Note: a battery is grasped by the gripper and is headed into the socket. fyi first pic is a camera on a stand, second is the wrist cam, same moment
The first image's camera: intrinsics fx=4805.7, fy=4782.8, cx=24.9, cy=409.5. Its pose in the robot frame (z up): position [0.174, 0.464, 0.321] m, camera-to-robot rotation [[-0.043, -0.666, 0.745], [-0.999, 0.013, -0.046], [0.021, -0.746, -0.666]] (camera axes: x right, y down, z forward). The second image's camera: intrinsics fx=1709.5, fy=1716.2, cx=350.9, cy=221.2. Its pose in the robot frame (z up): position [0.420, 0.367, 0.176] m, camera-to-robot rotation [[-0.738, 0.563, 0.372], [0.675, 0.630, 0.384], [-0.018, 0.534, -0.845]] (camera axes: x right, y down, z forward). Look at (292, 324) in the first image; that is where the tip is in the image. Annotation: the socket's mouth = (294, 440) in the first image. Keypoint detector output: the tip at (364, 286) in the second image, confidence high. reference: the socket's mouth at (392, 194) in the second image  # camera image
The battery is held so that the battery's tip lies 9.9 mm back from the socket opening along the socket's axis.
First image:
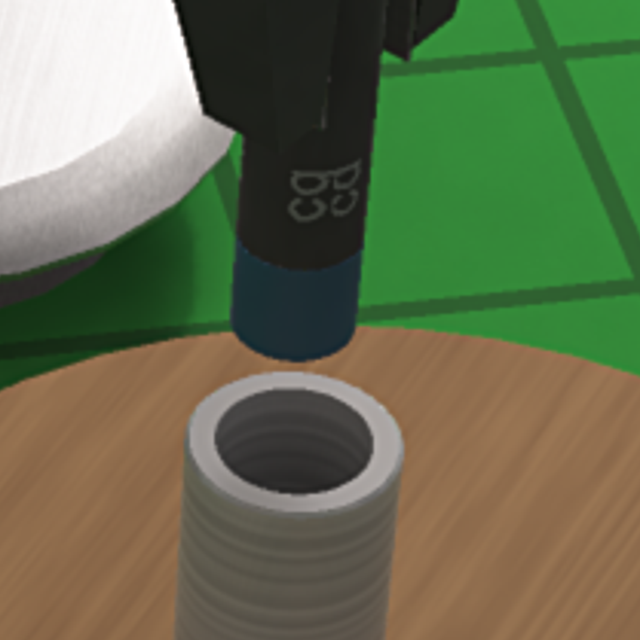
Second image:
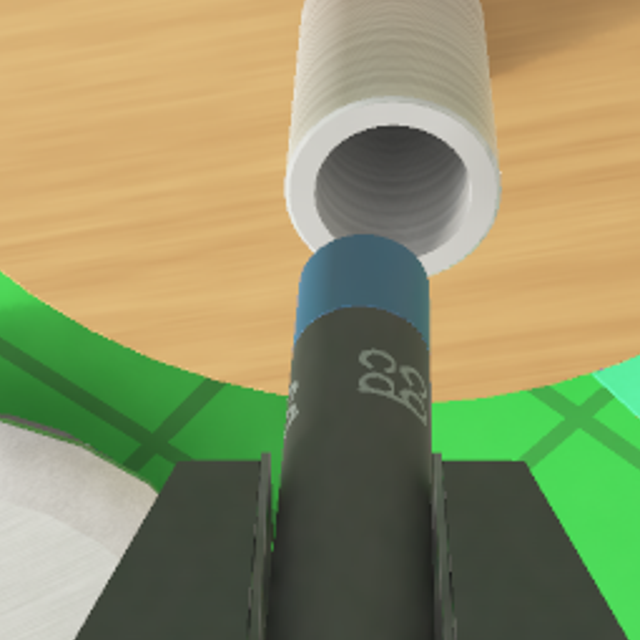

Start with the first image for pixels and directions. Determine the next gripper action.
Move the battery 0.3 cm nearer to the camera. Then push it straight in.
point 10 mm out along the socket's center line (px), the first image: (301, 350)
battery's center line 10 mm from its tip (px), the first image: (300, 230)
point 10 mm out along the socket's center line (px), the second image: (393, 260)
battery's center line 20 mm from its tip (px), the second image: (357, 447)
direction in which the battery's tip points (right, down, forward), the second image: [0.03, -0.54, 0.84]
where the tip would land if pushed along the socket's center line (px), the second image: (365, 220)
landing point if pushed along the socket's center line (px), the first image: (285, 413)
